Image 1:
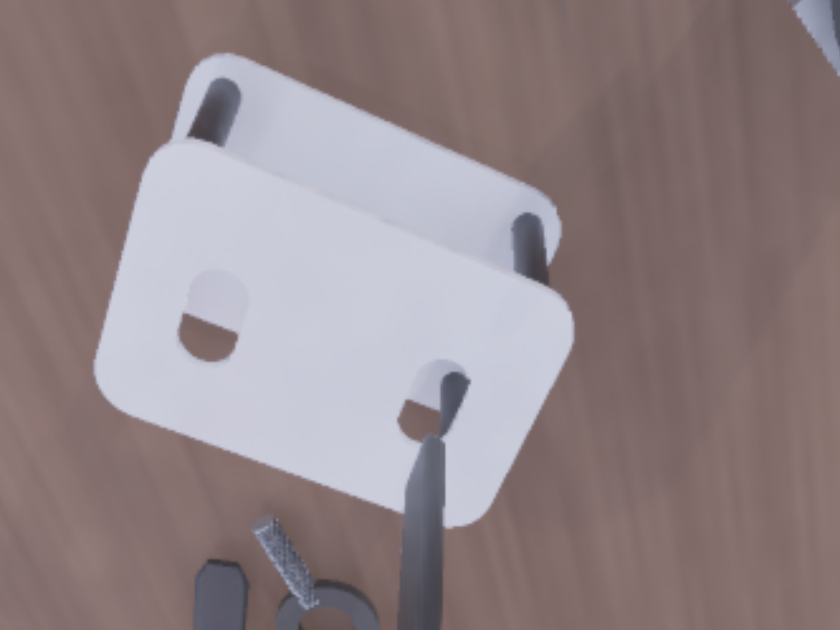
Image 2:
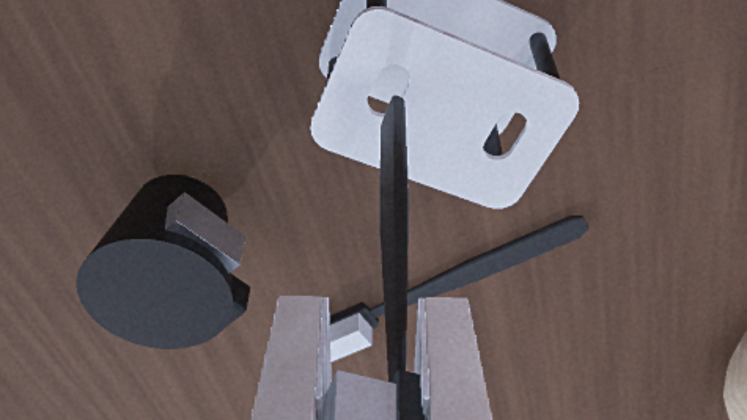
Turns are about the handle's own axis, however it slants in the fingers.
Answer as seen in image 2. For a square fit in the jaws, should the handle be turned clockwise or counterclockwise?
counterclockwise

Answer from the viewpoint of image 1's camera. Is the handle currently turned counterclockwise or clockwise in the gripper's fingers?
clockwise

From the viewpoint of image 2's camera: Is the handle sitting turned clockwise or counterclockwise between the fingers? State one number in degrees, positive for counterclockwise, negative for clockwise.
-19.3

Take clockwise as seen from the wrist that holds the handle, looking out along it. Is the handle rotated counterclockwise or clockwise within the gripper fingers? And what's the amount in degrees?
clockwise, 19.3°

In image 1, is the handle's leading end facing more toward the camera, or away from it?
away
